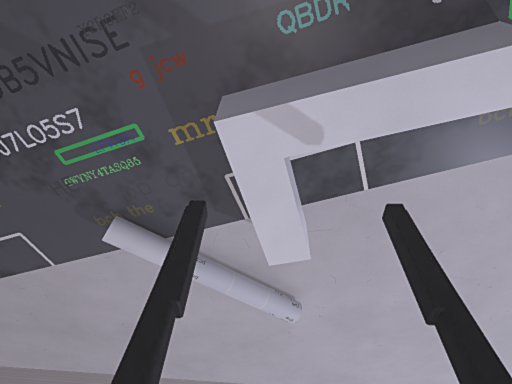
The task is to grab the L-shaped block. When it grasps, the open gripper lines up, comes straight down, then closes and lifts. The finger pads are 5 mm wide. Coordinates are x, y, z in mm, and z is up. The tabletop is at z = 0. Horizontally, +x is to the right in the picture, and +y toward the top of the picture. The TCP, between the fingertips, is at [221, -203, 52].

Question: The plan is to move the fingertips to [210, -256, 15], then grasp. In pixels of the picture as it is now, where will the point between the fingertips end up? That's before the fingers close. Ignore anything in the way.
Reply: [262, 239]

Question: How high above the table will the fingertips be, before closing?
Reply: 15 mm

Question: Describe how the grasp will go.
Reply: It's held firmly, and lifts cleanly.

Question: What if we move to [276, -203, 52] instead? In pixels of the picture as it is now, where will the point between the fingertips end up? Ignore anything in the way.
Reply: [444, 213]
